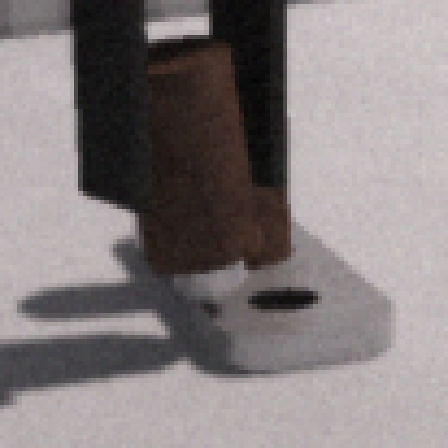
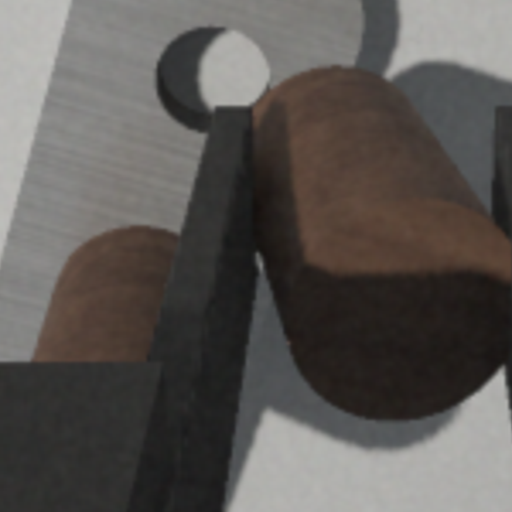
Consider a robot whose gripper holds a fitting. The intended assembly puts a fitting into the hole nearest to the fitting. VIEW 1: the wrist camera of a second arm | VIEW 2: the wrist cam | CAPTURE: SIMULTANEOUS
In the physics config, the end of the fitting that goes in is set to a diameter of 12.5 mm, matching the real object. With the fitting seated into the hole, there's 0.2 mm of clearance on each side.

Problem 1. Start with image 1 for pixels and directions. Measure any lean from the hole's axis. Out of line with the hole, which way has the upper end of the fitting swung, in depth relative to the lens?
Toward the lens
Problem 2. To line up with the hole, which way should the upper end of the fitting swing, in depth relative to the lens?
Away from the lens
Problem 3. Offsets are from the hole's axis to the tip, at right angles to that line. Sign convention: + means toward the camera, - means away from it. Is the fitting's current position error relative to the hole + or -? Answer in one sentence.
The error is +.
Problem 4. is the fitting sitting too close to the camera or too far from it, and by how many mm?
too close to the camera, 2.4 mm
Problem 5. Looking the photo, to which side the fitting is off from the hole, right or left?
Left
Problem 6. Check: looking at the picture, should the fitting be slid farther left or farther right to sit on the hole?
Farther right
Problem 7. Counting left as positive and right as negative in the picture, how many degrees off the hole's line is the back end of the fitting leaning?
6°
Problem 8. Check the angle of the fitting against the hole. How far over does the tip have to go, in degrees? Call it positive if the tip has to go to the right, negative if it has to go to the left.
-6°
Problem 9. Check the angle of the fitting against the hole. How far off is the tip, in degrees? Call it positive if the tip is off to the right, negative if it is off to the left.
+6°
